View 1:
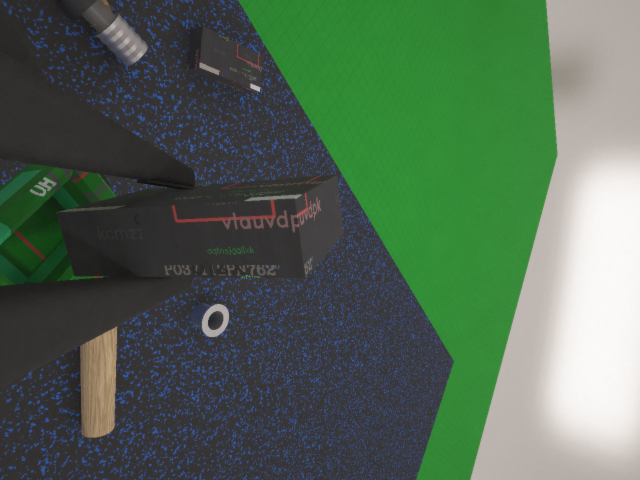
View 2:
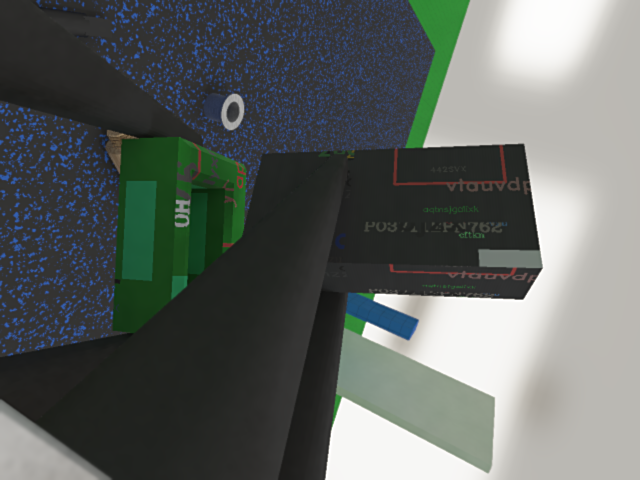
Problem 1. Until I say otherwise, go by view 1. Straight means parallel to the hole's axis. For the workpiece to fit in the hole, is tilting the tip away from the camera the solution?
Yes

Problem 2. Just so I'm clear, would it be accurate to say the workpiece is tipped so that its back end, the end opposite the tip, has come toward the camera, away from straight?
No

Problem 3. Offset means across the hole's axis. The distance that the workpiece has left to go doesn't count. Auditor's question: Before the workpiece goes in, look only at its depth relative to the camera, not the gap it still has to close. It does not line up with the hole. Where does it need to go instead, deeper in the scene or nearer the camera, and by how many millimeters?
Nearer the camera, 8.4 mm

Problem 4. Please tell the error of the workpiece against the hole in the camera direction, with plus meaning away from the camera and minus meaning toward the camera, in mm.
+8.4 mm

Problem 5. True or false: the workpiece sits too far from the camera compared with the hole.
True

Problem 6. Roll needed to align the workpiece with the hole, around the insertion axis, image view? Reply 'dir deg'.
ccw 28.2

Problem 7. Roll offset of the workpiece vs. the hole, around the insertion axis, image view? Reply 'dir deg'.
cw 28.2

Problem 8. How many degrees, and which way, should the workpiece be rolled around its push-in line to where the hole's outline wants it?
28.2° counterclockwise.

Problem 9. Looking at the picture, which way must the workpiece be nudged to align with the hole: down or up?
Down

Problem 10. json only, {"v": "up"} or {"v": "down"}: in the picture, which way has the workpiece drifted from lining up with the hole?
{"v": "up"}

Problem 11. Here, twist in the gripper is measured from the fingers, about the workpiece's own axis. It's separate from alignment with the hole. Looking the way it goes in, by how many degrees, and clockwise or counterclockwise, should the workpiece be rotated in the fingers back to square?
It should be rotated 16.8° clockwise back to square.

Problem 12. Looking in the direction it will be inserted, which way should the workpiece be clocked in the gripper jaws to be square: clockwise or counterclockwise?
Clockwise

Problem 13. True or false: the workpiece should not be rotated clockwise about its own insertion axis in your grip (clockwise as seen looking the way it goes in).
False
